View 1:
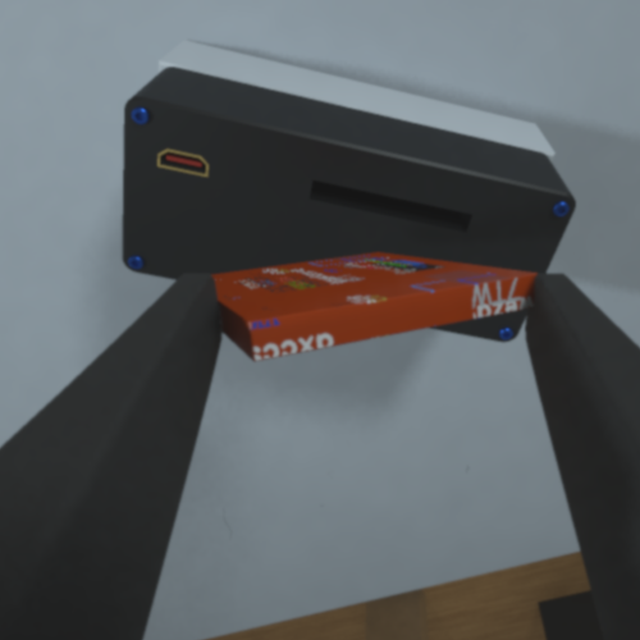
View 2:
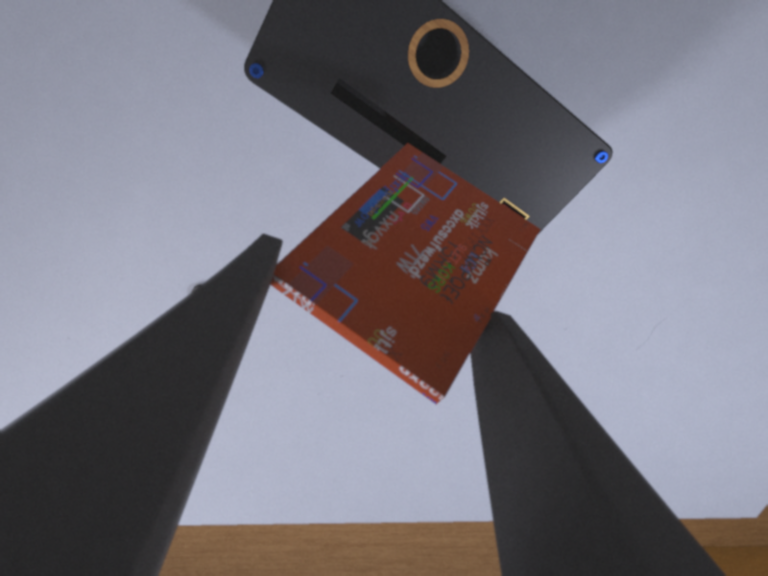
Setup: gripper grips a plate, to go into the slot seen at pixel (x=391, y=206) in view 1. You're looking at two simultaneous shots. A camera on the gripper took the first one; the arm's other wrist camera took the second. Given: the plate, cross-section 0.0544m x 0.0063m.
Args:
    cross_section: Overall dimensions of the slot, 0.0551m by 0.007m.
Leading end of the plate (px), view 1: (289, 275)
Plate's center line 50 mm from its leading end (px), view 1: (359, 297)
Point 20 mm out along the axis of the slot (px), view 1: (393, 234)
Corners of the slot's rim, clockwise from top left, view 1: (312, 179), (472, 214), (466, 232), (309, 199)
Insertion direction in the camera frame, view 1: [0.00, -0.55, 0.84]
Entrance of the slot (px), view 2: (390, 125)
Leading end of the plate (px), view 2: (469, 191)
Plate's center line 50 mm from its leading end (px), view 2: (396, 282)
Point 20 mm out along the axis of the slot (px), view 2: (391, 138)
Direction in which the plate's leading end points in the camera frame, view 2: [0.52, -0.64, 0.56]
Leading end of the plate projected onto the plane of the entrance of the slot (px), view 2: (452, 153)
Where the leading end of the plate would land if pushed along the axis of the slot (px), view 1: (304, 204)
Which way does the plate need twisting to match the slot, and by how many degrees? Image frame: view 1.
Clockwise, 13.2°
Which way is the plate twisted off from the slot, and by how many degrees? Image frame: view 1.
Counterclockwise, 13.2°
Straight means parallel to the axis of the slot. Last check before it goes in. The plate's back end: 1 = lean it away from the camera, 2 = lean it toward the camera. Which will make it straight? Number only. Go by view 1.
1
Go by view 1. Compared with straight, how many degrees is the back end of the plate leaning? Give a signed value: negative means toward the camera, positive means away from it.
-28.3°
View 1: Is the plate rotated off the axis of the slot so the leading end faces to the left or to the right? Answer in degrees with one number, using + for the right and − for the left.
-21.5
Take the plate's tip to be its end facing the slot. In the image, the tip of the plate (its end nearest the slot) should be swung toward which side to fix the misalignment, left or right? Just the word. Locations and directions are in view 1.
right
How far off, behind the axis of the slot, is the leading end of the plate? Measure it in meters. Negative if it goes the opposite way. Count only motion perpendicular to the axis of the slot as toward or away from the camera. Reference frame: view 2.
0.0193
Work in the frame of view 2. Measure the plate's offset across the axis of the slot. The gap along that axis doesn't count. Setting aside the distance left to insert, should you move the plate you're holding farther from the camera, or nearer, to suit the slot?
Nearer
